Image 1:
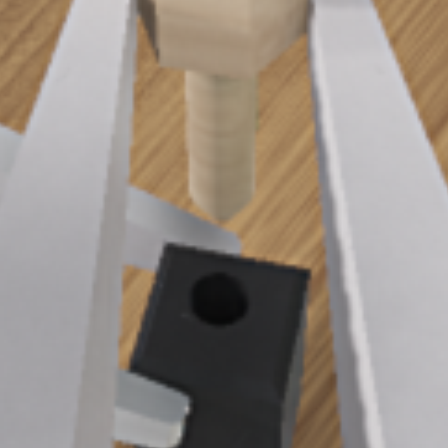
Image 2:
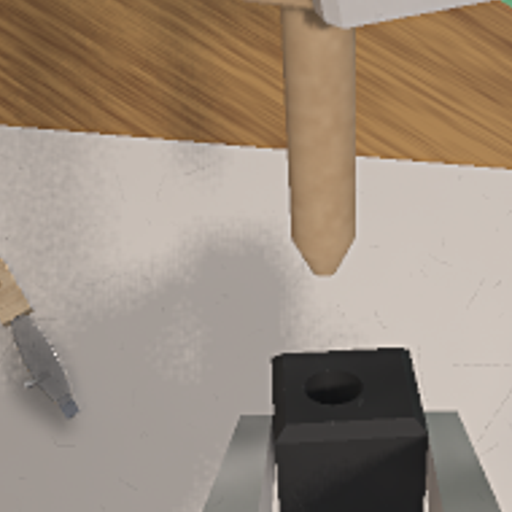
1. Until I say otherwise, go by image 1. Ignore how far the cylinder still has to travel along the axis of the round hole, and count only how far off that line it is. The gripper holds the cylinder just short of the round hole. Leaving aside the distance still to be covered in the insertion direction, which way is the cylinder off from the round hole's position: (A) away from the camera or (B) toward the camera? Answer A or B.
A
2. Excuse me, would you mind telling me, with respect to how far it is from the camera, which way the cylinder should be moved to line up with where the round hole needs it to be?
Nearer the camera
